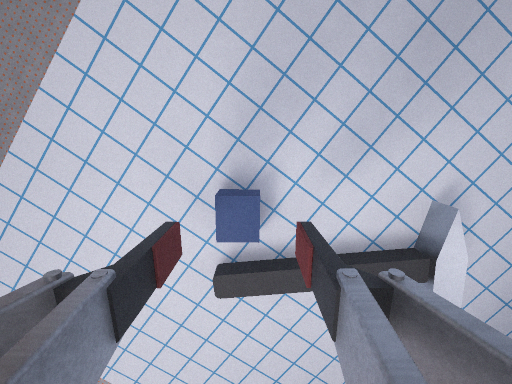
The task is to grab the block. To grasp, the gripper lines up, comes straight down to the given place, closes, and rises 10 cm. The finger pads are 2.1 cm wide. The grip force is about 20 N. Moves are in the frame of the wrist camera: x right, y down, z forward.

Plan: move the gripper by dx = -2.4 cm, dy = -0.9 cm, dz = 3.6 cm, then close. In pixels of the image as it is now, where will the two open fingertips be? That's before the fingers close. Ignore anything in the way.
[165, 215] and [254, 215]

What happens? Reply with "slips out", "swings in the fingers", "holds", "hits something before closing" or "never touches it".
hits something before closing

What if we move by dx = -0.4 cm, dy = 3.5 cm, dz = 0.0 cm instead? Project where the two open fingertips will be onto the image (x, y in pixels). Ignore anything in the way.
[174, 299] and [289, 298]

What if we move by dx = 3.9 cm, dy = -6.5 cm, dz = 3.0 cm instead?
[249, 138] and [342, 138]

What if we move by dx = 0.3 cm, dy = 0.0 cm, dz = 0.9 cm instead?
[191, 235] and [297, 235]

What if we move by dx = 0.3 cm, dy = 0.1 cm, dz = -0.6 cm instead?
[183, 243] and [302, 242]

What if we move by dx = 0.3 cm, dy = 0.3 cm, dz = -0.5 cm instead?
[182, 245] and [302, 245]

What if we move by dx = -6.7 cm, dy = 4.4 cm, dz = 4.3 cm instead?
[113, 283] and [199, 283]
